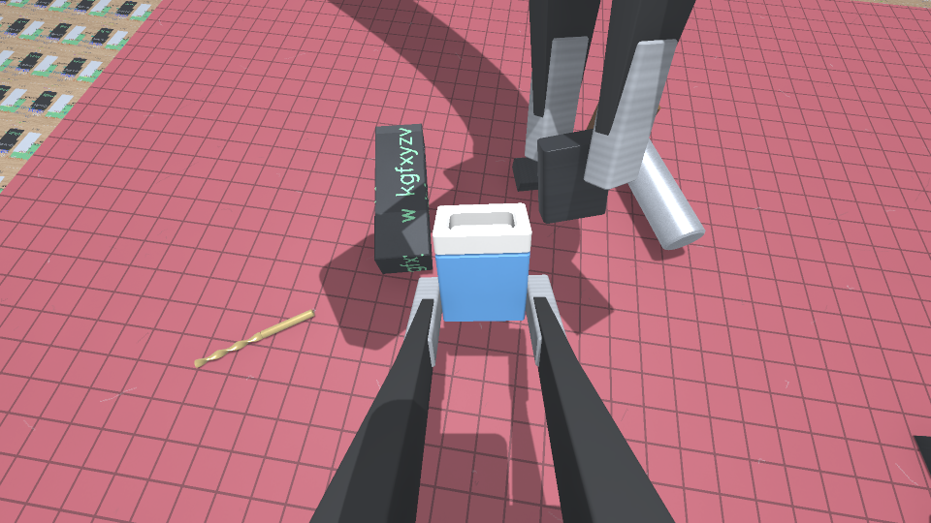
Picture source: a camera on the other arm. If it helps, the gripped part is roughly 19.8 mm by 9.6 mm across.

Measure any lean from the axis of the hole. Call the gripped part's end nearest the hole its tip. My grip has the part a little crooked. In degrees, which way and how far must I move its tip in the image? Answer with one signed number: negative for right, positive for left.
5°
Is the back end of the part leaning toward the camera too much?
Yes
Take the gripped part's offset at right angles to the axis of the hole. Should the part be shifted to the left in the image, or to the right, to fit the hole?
It should be shifted to the left.
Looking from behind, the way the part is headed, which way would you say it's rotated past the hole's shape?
Counterclockwise.
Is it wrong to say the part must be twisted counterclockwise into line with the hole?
Yes
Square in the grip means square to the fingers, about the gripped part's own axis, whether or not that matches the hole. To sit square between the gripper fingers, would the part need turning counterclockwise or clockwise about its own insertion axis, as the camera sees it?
Counterclockwise
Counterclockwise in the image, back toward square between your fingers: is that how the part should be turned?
Yes
